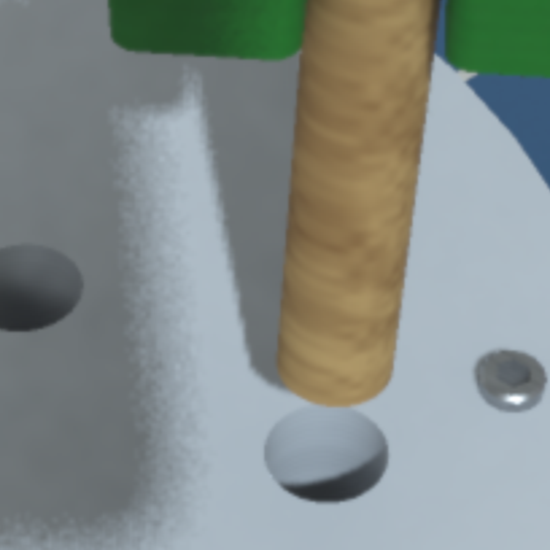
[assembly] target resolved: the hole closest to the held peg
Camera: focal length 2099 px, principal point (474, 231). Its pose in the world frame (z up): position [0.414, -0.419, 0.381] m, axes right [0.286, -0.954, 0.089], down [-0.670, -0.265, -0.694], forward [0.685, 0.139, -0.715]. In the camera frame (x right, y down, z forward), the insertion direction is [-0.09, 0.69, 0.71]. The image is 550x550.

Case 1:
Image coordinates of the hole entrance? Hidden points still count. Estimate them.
(326, 452)
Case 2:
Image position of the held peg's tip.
(334, 369)
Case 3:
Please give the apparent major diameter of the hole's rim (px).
125 px
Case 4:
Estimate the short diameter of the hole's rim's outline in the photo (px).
98 px
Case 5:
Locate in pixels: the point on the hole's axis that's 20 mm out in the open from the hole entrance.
(341, 220)
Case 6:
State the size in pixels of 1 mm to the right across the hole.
16.7
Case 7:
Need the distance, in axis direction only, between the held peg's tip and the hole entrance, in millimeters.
8 mm
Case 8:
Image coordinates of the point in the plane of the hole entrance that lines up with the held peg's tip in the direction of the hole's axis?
(328, 454)
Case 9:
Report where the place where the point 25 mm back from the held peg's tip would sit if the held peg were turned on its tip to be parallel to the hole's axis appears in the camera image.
(355, 37)
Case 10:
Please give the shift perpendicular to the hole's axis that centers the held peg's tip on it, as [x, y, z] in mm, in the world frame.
[0.1, 0.2, 0.0]
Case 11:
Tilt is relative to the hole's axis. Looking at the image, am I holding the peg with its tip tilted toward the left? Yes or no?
Yes
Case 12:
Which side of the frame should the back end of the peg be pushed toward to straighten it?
Left
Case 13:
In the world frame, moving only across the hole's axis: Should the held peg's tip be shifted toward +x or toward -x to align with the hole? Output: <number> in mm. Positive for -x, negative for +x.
0
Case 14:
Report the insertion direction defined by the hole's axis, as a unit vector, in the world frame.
[0.00, 0.00, -1.00]
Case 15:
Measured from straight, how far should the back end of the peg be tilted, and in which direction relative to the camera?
3.7°, toward the camera
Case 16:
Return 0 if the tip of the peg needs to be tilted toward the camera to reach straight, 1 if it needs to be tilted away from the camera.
1
